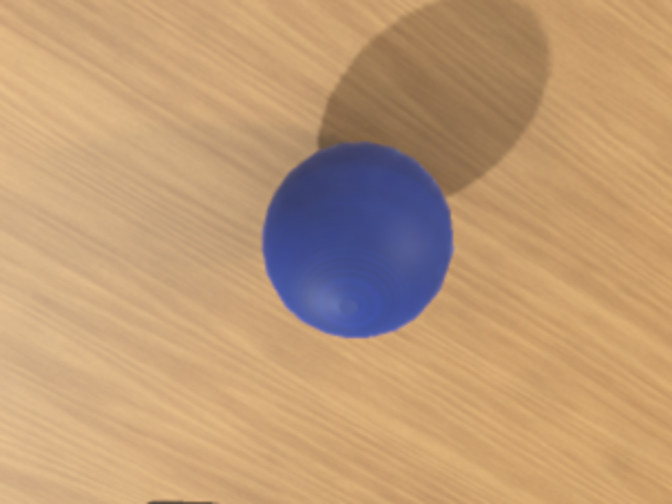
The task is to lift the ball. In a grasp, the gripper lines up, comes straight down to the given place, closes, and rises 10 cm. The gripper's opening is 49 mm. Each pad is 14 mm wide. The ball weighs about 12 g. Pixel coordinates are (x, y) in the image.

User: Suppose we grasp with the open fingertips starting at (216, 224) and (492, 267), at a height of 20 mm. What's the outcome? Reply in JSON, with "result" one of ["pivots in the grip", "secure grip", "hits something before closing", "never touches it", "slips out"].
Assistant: {"result": "secure grip"}
